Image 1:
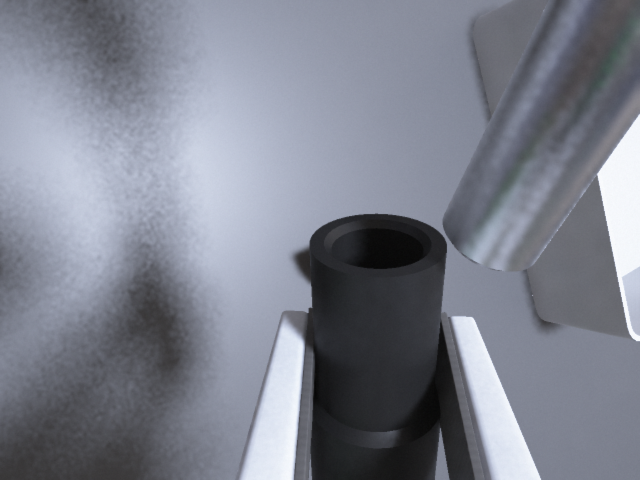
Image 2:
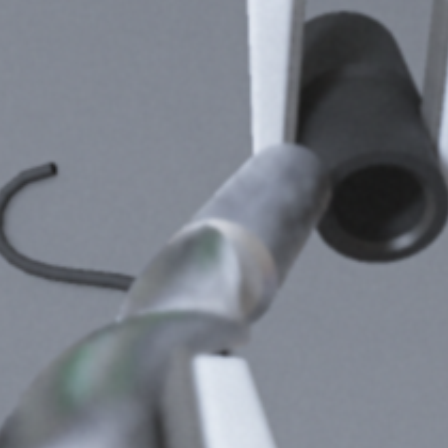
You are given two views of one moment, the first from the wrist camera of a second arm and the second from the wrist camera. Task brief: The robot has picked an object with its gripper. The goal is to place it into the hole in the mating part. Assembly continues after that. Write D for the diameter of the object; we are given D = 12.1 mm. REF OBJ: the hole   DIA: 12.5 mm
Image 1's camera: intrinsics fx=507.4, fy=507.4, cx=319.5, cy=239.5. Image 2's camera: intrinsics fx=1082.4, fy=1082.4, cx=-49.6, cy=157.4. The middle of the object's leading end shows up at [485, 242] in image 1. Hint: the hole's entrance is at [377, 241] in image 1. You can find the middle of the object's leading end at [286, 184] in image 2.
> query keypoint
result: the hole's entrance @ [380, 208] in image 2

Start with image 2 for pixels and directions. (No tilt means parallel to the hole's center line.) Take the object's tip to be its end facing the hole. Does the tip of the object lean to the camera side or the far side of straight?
It leans to the far side, by 18.3°.
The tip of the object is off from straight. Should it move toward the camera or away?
toward
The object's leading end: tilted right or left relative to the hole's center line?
Right
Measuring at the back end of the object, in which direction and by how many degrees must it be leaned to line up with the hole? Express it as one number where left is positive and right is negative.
-9.7°
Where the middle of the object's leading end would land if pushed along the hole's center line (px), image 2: [285, 176]
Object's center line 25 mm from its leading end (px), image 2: [251, 230]
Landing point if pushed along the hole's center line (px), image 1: [483, 257]
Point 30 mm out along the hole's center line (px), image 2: [418, 337]
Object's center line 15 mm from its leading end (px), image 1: [546, 139]
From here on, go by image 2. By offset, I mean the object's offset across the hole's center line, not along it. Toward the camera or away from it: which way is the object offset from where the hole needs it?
Toward
